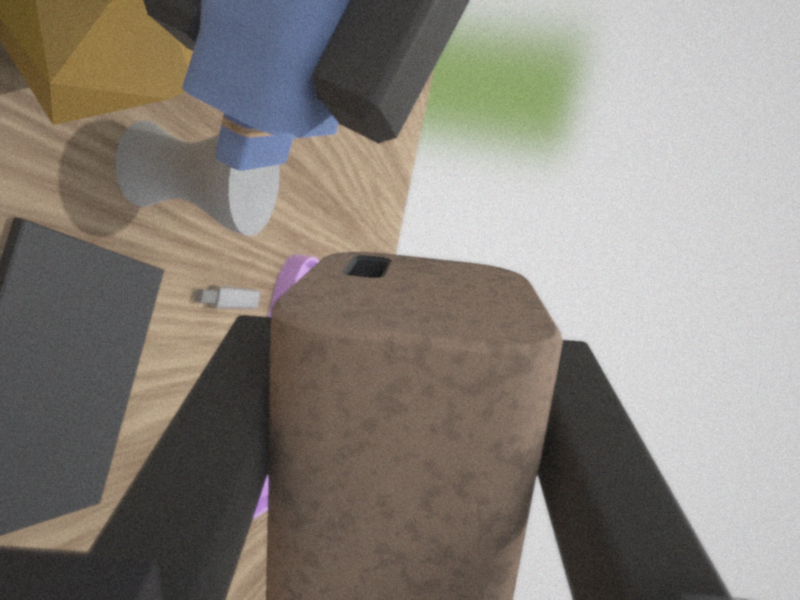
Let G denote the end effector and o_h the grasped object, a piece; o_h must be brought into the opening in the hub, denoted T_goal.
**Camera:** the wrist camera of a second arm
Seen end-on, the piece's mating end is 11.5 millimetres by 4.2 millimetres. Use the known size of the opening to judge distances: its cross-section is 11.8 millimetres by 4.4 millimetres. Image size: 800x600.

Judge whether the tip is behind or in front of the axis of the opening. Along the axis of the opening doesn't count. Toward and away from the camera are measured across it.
behind
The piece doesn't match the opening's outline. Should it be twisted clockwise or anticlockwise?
anticlockwise
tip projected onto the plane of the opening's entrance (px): [251, 254]
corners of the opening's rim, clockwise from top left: [359, 255], [388, 258], [379, 277], [344, 273]
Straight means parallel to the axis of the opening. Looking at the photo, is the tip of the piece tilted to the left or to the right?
To the left.
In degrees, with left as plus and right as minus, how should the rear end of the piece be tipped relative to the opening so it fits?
+14°
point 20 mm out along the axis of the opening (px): [379, 111]
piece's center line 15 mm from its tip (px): [282, 41]
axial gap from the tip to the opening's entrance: 12.6 mm
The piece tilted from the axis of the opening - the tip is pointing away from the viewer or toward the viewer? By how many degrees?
away, 14°
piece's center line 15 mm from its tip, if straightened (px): [253, 34]
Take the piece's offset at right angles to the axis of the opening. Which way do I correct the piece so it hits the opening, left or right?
right
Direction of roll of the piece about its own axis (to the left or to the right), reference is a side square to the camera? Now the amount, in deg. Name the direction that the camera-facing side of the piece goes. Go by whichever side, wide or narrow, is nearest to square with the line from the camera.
left, 33°
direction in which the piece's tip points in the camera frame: [-0.36, 0.82, 0.45]
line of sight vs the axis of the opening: 77°
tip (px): [252, 160]
